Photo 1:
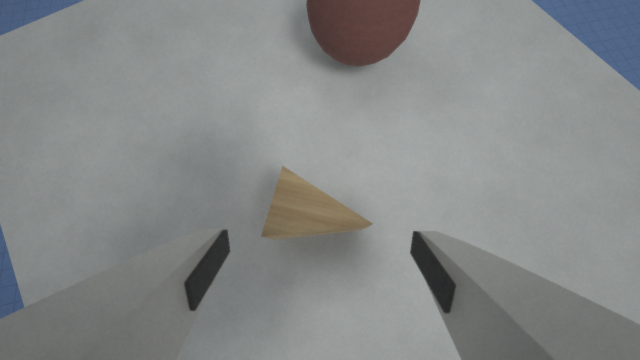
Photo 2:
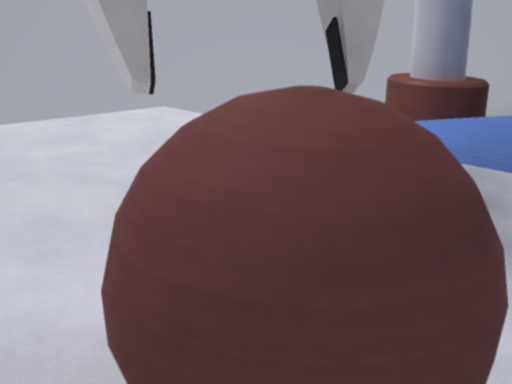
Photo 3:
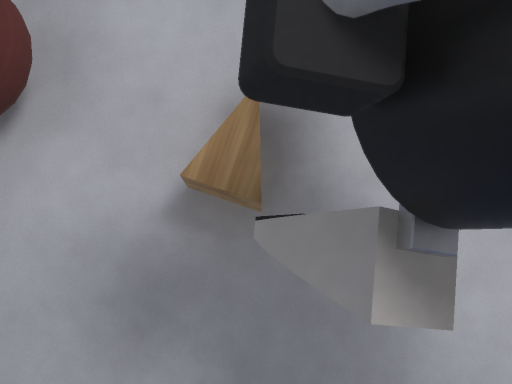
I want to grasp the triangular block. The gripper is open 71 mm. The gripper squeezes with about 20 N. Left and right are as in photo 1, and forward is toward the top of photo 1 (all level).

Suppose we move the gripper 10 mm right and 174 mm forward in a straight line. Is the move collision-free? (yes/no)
no
